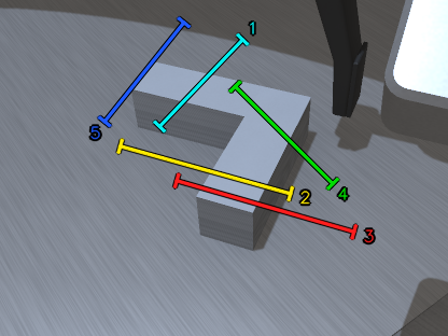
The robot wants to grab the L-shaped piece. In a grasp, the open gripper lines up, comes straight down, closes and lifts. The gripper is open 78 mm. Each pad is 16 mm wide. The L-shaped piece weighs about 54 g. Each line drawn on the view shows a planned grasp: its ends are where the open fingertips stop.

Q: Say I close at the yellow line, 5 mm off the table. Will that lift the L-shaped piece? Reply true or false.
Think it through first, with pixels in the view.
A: Open fingertips: (120, 146) and (290, 193)
Way in: clear.
The fingers overlap it by 17 mm from their tips.
Width at the pads: 23 mm
Once gripped, the pads press on it head-on.
Weight: about 54 g
Center of mass: (231, 137), 23 mm horizontally from the middle of where it's gripped
The pads can hold that.
Answer: true
